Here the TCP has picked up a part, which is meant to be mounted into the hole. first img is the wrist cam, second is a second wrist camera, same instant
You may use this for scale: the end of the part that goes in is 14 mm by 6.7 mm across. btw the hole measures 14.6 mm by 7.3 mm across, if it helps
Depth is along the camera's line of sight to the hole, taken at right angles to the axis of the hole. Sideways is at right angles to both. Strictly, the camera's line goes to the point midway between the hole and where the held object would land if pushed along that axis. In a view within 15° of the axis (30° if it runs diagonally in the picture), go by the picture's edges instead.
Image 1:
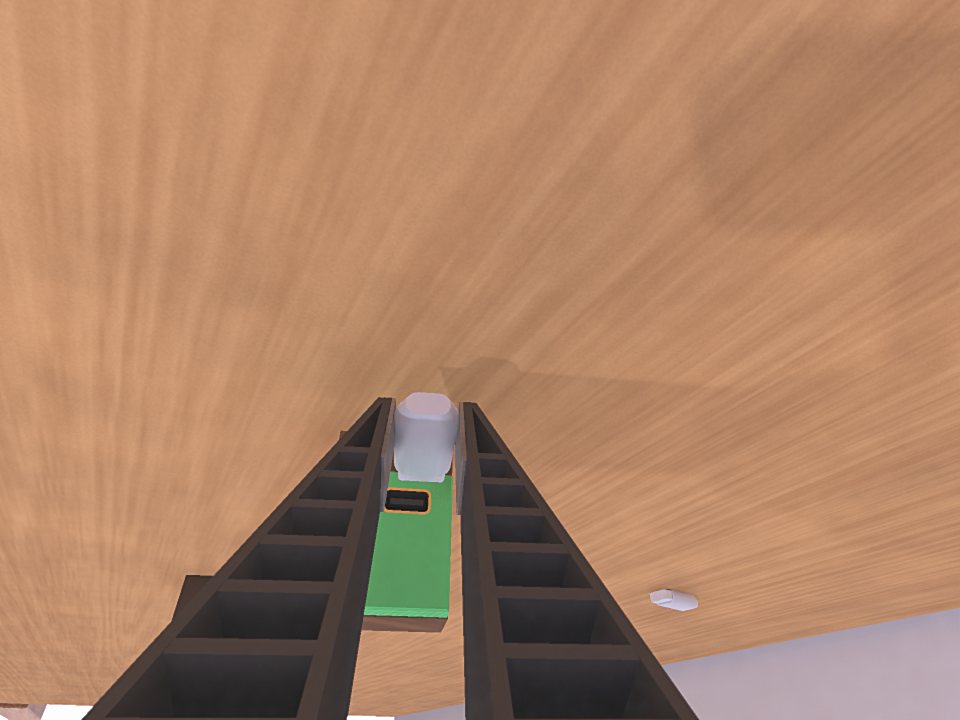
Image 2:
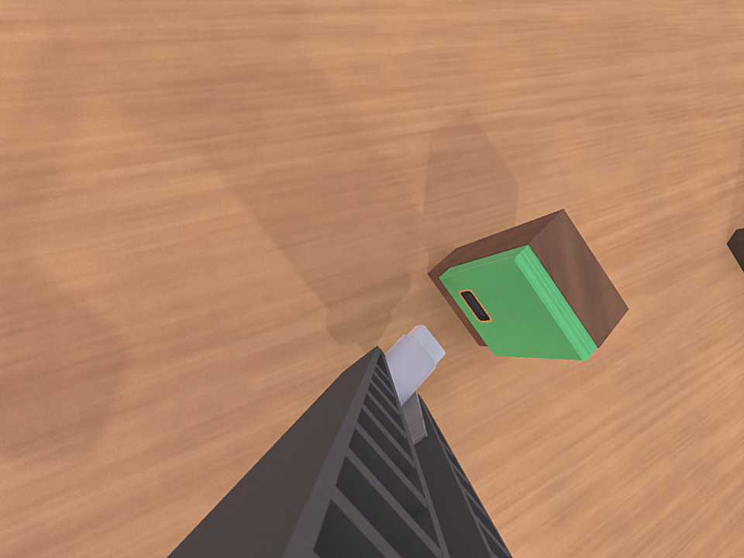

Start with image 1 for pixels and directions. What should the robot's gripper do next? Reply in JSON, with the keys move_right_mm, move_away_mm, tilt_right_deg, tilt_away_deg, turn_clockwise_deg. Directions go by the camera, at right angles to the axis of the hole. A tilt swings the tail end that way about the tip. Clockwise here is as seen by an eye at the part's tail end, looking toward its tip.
{"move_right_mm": -3.2, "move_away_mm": 0.2, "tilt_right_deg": 2, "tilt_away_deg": 1, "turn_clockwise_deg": 0}

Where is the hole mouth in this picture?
(407,500)

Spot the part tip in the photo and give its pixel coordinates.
(421,471)

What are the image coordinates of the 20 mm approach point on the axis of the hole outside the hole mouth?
(410,475)

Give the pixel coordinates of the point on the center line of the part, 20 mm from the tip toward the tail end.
(424,440)

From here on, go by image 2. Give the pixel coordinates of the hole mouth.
(475,306)

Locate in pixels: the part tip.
(430,339)

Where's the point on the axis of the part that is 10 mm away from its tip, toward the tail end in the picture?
(413,357)

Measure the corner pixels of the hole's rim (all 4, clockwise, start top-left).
(459,292), (470,290), (491,320), (479,321)

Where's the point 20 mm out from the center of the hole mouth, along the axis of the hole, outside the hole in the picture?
(442,338)

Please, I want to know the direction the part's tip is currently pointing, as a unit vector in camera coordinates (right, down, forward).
[0.68, -0.61, 0.40]

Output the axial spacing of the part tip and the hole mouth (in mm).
24.1

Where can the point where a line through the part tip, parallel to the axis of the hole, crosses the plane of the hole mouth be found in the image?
(471,299)

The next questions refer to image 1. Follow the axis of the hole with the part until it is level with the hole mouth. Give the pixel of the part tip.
(416,502)
